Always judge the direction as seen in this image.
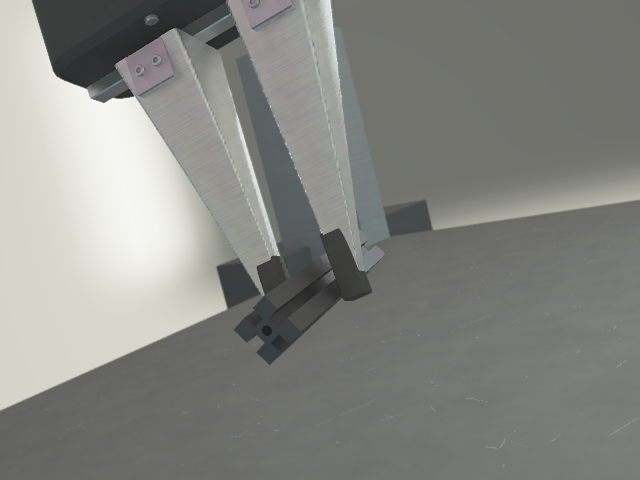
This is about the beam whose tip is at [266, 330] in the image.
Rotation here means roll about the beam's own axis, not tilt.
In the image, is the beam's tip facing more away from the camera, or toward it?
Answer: toward
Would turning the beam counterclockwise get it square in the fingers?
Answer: no
